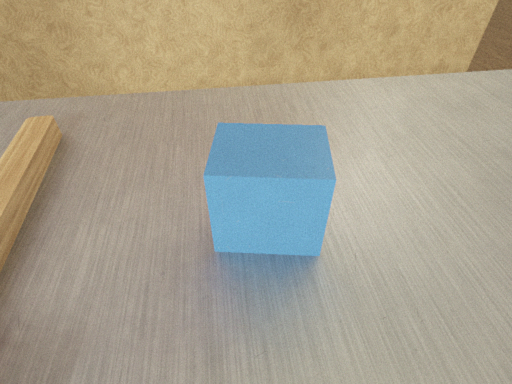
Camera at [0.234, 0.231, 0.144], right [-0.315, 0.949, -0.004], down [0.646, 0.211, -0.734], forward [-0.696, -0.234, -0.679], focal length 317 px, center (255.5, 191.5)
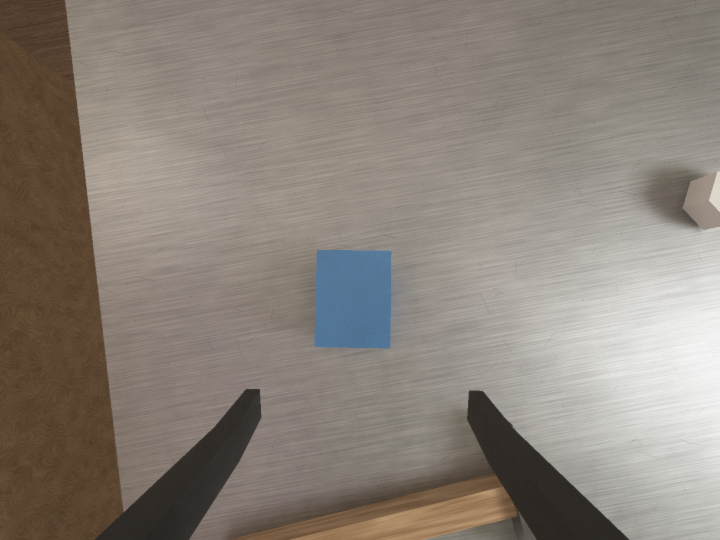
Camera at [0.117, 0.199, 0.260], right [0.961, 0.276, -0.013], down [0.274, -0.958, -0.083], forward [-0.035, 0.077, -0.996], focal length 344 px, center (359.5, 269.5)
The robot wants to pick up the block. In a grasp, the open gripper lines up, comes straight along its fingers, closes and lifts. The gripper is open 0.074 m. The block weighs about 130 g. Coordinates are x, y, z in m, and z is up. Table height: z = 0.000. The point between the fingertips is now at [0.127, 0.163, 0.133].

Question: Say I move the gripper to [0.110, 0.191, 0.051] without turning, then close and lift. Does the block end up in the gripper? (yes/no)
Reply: yes

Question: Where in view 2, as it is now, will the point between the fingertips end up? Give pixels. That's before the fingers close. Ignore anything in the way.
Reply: [349, 308]

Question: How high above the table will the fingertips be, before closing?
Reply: 0.051 m

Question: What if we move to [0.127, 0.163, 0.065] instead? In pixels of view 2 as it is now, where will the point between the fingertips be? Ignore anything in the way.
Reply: [364, 366]

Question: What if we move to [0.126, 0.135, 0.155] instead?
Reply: [330, 522]

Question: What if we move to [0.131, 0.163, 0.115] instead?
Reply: [372, 392]

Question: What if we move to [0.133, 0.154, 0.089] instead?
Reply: [370, 398]
